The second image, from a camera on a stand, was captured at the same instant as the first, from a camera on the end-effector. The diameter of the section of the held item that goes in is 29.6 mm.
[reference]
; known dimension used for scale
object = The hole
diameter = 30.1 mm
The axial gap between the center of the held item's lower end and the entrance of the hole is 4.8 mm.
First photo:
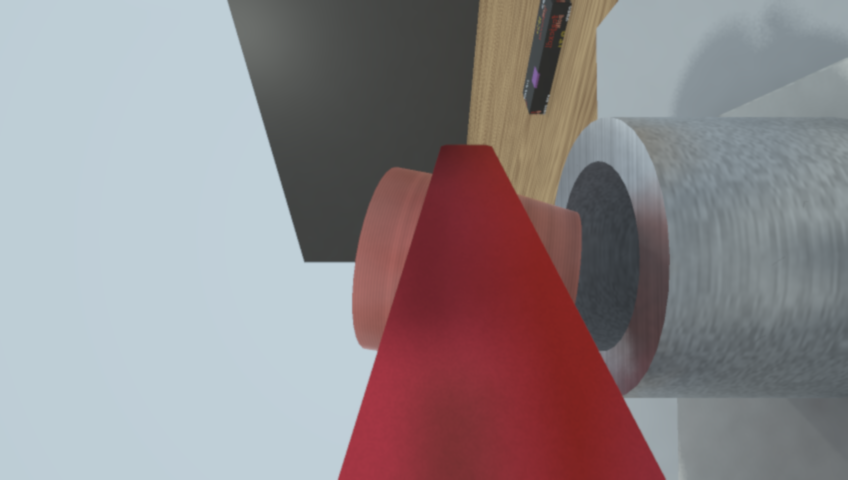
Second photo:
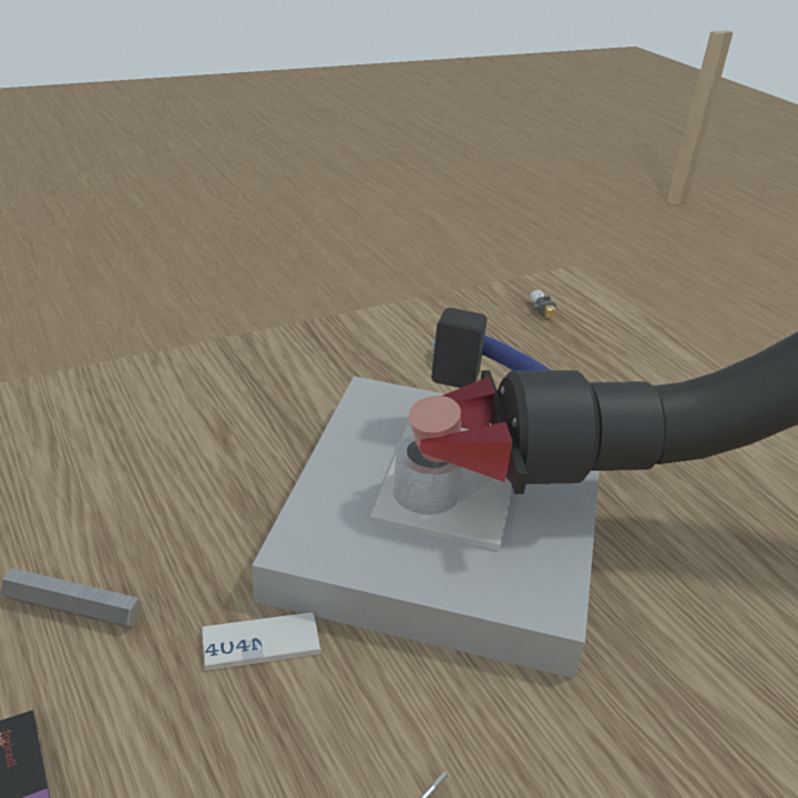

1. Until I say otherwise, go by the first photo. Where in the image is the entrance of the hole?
(592, 255)
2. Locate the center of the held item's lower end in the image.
(563, 287)
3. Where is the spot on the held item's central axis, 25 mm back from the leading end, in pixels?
(413, 262)
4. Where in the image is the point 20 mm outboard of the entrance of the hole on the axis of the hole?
(468, 255)
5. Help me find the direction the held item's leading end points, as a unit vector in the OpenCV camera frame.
[0.97, 0.15, -0.20]
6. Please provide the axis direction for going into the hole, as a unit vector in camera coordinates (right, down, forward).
[1.00, 0.00, 0.00]
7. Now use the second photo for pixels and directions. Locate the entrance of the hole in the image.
(430, 452)
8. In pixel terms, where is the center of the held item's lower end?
(439, 447)
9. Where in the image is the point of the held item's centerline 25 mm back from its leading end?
(435, 419)
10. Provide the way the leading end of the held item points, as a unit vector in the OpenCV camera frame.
[0.13, 0.72, 0.68]
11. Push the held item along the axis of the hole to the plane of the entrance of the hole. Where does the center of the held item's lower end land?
(438, 453)
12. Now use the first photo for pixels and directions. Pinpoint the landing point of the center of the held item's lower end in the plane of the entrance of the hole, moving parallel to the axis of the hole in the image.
(593, 287)
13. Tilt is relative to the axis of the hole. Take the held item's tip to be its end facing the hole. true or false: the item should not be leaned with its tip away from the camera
false
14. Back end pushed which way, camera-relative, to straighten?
Toward the camera.
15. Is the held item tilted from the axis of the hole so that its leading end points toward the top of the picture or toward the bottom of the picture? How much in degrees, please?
down, 9 degrees
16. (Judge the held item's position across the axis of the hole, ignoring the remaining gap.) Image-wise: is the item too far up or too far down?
Too far down
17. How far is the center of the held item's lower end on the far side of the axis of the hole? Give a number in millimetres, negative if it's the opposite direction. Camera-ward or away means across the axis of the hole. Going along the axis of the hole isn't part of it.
-0.3
